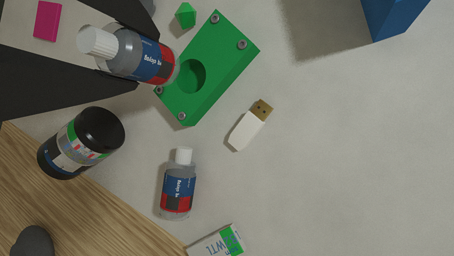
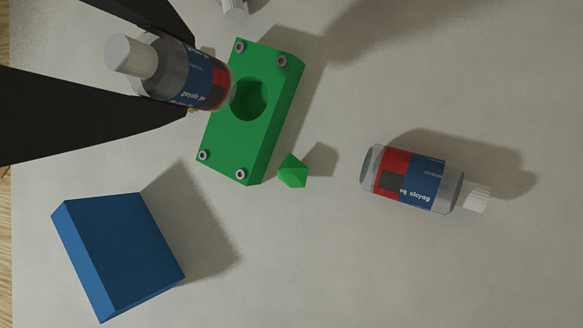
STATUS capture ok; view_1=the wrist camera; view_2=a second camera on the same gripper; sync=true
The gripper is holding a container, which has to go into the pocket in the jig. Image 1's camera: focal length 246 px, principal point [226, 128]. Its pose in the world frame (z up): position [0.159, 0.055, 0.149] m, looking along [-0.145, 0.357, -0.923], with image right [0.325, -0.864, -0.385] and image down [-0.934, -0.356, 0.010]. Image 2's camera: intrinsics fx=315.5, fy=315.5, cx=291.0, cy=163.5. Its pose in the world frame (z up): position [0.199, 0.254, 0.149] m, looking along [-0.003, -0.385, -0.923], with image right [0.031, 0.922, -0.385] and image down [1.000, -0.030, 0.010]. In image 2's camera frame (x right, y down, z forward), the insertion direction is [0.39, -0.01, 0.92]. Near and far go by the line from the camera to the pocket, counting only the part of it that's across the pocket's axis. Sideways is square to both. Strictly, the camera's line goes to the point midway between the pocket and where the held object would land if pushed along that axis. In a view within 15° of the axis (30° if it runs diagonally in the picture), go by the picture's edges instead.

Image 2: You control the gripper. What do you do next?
It's lined up and straight, so slide it straight in.
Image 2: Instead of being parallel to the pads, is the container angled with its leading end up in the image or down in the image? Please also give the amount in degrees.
0 degrees
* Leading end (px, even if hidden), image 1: [165, 67]
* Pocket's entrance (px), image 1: [190, 76]
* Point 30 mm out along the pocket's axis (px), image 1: [166, 67]
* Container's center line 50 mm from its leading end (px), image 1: [98, 43]
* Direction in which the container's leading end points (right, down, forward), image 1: [0.38, -0.01, 0.92]
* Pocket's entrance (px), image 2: [247, 98]
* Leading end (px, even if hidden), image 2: [217, 87]
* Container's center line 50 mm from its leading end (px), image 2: [132, 57]
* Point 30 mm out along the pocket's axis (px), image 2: [217, 87]
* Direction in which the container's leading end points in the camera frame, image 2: [0.39, -0.01, 0.92]
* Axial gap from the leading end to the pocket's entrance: 0.031 m
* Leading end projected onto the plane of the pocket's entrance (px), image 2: [248, 98]
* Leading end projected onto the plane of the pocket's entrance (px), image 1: [190, 76]
